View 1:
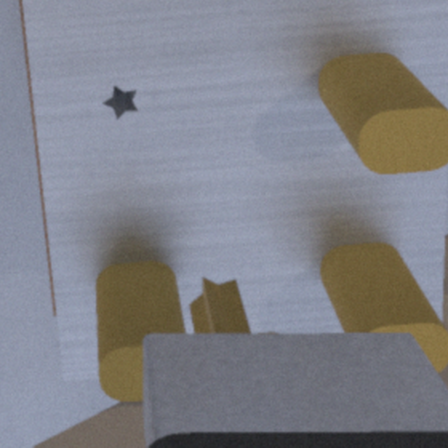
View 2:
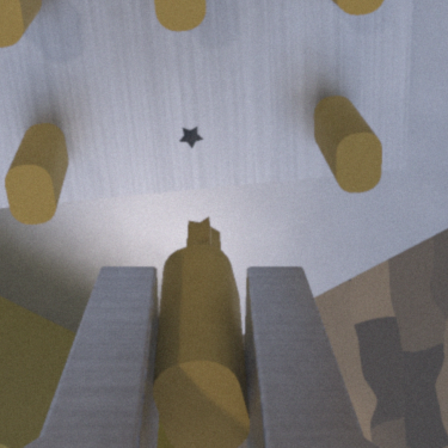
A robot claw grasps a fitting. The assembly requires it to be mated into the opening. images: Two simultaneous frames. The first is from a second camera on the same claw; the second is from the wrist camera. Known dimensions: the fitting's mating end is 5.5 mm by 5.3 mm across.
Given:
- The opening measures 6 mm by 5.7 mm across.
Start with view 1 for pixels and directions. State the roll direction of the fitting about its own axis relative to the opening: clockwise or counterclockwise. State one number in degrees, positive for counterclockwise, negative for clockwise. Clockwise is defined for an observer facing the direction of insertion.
8.8
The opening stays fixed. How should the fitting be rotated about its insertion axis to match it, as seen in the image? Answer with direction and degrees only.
clockwise 8.8 degrees
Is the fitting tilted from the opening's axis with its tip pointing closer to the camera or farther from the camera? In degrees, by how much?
3.6 degrees farther
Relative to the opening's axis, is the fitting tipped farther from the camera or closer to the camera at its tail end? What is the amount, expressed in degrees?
3.6 degrees closer
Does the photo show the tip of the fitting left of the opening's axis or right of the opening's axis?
right
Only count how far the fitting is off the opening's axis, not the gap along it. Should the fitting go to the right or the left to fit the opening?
It should go to the left.
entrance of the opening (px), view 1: (121, 101)
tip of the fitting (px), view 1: (216, 297)
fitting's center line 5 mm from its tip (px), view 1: (223, 324)
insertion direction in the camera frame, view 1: [-0.02, -0.30, 0.96]
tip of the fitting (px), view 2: (202, 230)
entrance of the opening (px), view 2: (191, 136)
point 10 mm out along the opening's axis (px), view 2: (193, 154)
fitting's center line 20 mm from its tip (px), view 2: (202, 311)
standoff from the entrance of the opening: 54.4 mm
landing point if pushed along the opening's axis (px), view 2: (187, 108)
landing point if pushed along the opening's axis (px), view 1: (167, 97)
